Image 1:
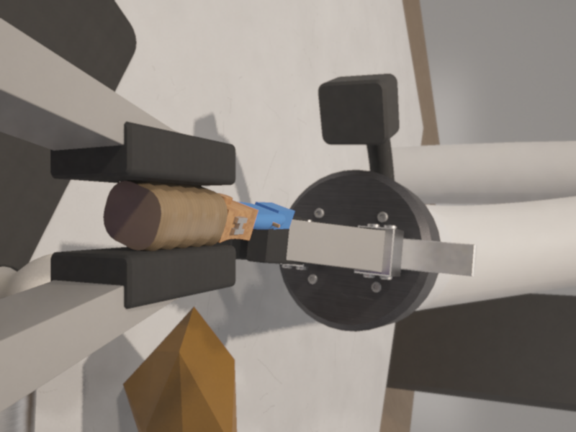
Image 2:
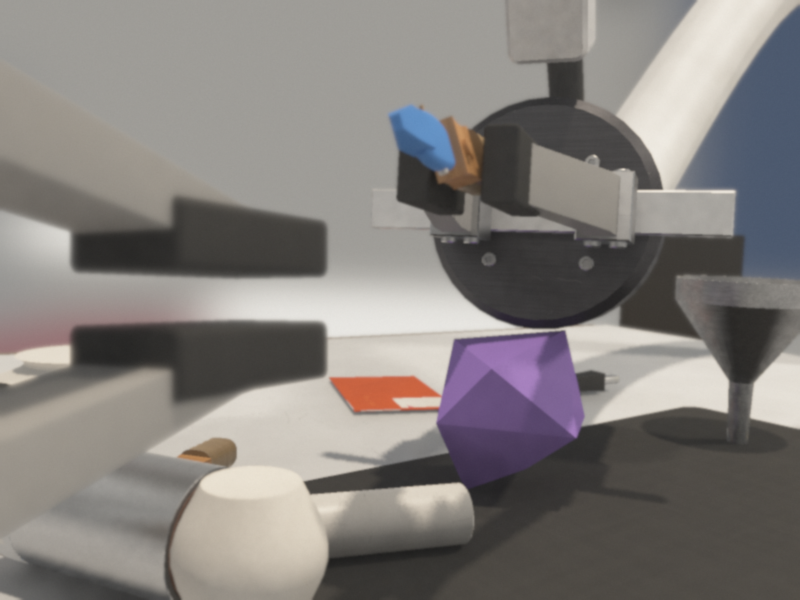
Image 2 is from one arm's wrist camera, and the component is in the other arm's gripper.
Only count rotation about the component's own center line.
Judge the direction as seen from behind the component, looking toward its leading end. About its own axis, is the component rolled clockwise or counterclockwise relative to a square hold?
clockwise

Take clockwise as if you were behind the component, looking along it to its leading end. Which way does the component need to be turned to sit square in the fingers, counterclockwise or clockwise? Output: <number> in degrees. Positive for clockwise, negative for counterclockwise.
-19
